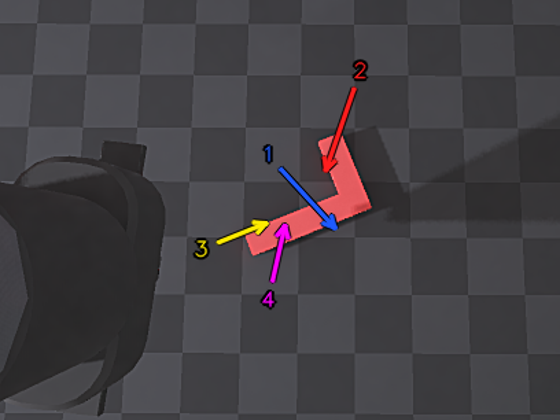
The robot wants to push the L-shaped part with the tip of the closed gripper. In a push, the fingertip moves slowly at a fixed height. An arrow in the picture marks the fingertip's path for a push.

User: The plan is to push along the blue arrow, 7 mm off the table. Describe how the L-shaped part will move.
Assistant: It slides, and turns counterclockwise by about 30° (seen from above).
